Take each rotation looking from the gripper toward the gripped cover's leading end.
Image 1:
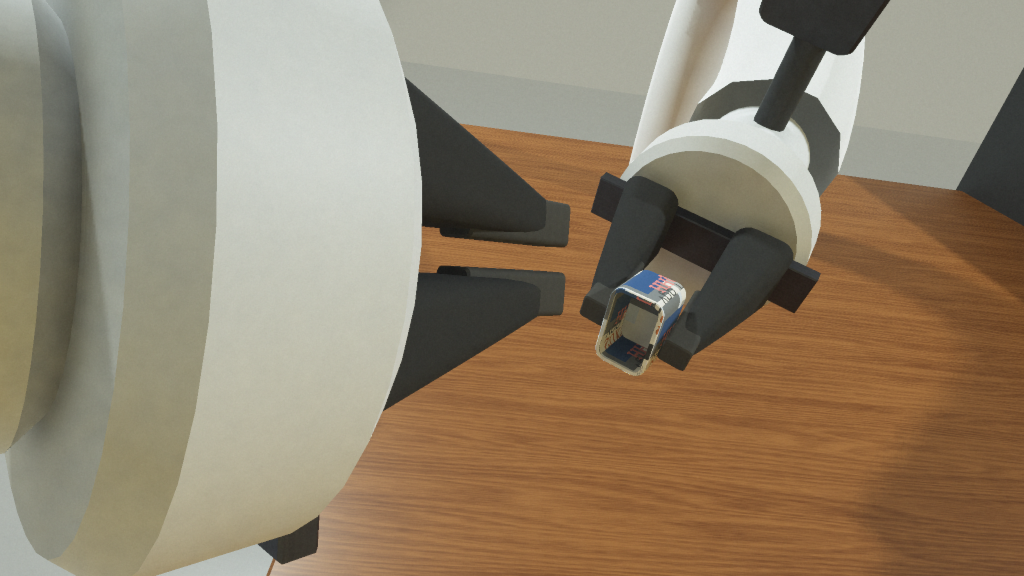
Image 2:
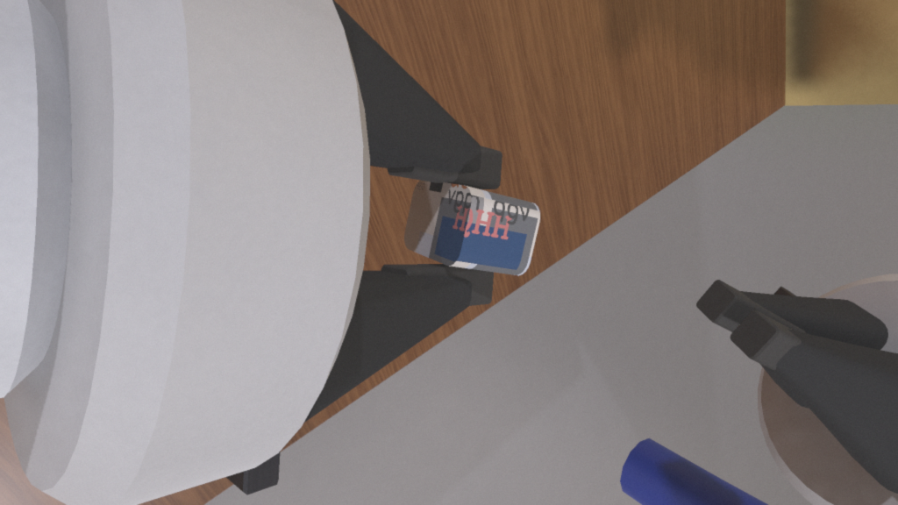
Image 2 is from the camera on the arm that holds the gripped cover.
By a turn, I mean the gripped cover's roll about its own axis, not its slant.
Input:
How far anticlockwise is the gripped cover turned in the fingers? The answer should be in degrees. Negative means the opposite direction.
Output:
-6.7
